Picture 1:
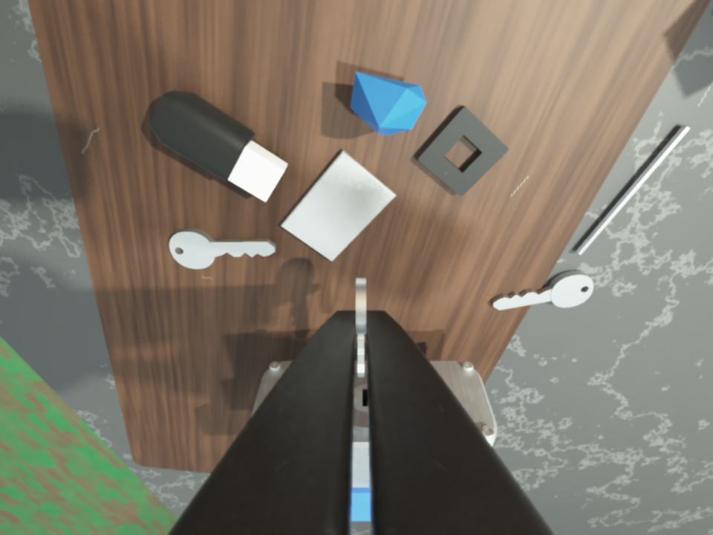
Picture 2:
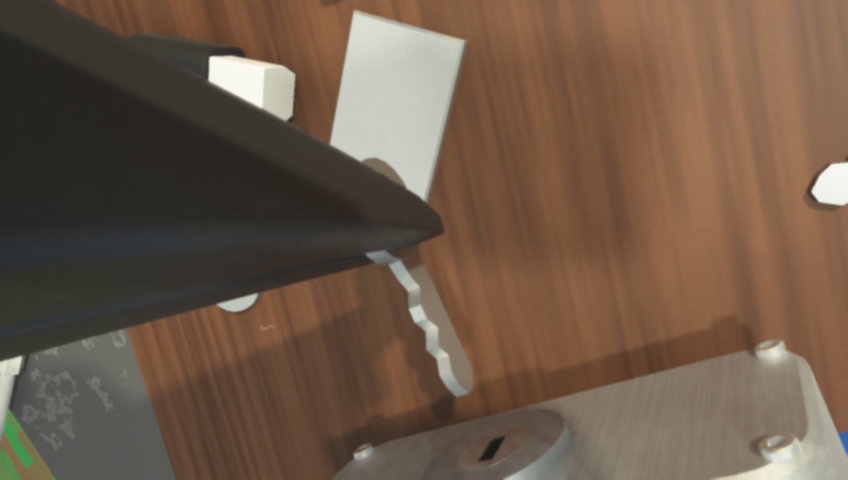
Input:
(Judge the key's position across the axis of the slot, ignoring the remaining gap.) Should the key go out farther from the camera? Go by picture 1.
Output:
No

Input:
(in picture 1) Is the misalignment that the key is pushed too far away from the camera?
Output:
Yes

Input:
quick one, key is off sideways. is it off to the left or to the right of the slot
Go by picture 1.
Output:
to the left

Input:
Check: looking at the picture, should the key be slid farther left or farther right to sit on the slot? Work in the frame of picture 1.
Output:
Farther right

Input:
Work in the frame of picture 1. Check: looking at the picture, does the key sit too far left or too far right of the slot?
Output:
Too far left
